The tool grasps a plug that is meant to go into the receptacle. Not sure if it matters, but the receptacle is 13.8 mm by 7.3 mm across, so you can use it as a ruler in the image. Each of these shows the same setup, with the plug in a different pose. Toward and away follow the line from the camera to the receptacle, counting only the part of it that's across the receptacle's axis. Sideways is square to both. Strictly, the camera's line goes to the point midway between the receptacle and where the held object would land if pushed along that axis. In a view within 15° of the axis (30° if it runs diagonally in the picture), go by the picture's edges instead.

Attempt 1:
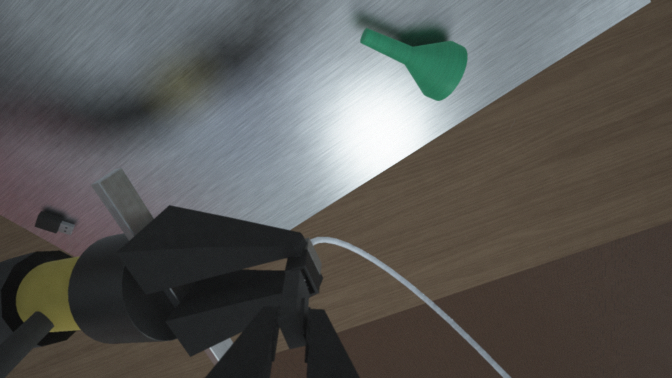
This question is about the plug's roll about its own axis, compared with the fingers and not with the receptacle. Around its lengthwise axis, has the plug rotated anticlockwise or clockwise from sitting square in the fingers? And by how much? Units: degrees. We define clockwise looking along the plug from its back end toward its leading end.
anticlockwise, 21°

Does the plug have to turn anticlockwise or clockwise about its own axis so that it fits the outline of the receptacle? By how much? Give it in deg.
anticlockwise, 5°

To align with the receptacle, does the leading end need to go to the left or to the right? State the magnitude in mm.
right, 2 mm

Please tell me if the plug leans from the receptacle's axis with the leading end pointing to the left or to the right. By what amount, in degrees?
left, 2°

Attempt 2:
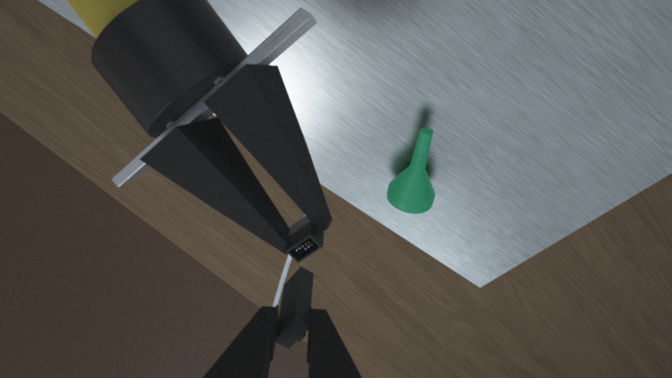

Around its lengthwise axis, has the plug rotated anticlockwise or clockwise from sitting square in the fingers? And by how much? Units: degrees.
clockwise, 32°

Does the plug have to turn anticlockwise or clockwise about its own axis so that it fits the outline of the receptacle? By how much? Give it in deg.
clockwise, 14°

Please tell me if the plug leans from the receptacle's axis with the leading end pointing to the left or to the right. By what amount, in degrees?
left, 1°

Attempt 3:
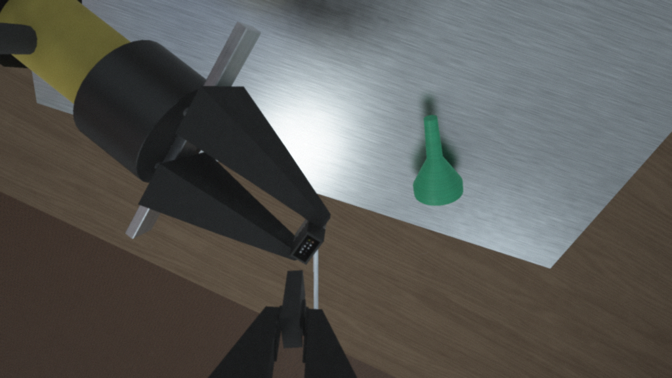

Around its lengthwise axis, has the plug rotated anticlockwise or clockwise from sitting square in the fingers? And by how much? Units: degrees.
anticlockwise, 8°

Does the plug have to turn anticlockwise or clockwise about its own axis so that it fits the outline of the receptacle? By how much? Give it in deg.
clockwise, 36°

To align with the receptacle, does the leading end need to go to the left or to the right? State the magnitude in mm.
right, 1 mm

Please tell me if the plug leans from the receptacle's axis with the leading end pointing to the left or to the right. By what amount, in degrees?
left, 4°

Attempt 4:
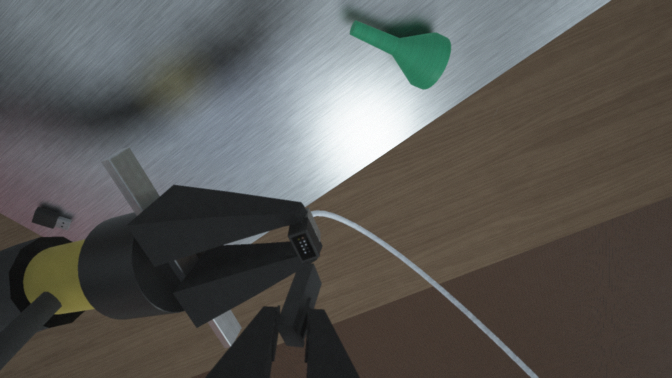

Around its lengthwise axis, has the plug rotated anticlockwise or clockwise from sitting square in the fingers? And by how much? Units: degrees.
anticlockwise, 18°

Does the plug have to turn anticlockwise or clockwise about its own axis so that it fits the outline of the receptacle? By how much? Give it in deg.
anticlockwise, 10°

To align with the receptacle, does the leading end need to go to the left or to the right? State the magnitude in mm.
left, 4 mm

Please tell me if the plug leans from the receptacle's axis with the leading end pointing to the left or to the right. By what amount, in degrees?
right, 12°

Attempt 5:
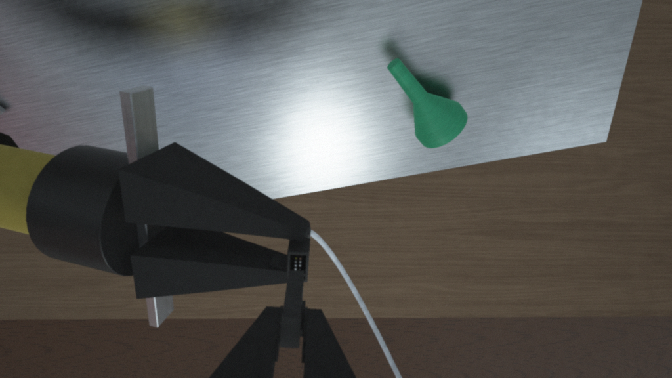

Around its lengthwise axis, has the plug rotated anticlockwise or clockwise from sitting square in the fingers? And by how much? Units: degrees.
0°

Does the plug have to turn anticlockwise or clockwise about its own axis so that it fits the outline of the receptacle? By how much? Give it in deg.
0°

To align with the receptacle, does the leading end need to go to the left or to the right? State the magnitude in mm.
0 mm

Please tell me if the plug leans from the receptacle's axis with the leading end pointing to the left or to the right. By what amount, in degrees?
0°

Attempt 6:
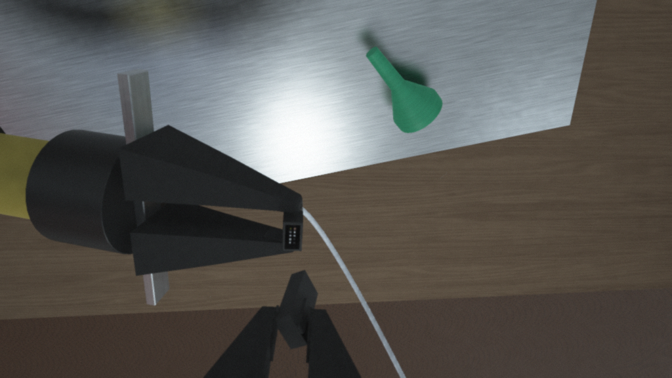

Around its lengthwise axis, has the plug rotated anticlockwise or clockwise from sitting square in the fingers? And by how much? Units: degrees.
anticlockwise, 29°

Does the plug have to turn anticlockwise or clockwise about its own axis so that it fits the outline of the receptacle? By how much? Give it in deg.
clockwise, 29°

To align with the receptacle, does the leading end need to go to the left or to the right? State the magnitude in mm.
left, 6 mm

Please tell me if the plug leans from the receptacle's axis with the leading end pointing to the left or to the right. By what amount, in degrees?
right, 11°

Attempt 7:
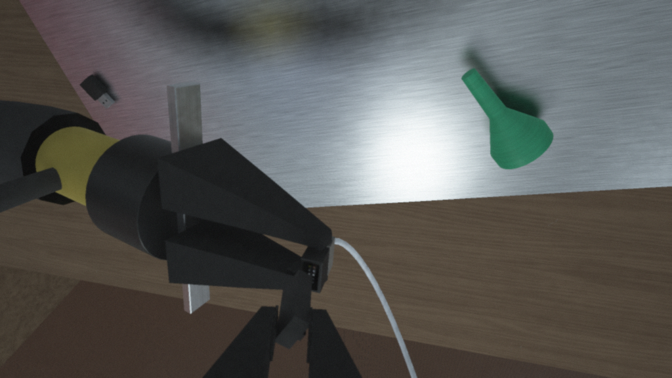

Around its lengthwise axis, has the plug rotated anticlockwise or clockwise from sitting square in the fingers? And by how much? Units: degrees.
clockwise, 30°

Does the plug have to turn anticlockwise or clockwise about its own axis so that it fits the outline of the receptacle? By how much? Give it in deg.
anticlockwise, 30°

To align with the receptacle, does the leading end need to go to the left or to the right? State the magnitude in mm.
right, 4 mm

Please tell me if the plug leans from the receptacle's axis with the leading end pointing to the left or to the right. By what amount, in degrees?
left, 14°

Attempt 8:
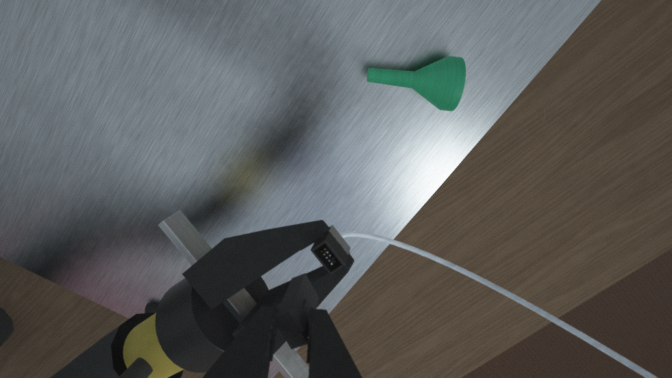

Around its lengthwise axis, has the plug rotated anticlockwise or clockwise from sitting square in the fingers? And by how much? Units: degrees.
anticlockwise, 31°

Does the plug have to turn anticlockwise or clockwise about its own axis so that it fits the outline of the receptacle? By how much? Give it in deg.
anticlockwise, 12°

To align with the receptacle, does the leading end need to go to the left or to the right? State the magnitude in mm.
right, 4 mm

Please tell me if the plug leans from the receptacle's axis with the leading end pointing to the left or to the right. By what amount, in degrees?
left, 3°
